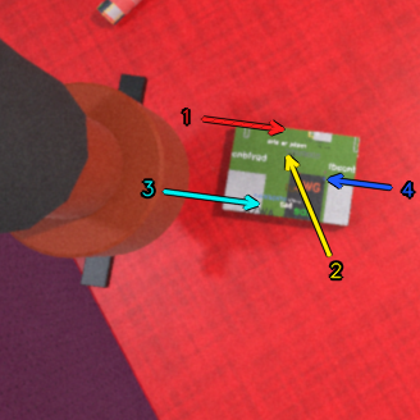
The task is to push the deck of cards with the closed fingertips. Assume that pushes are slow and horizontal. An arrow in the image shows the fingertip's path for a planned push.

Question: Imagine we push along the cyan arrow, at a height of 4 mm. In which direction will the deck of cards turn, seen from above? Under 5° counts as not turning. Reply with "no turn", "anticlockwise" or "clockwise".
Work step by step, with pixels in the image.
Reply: The push goes from (165, 191) to (256, 203).
In the image, it goes mostly right.
The center of mass is at (293, 174).
The push's line passes below the center of mass.
Pushing right, below the center of mass, turns it counterclockwise.
Answer: anticlockwise
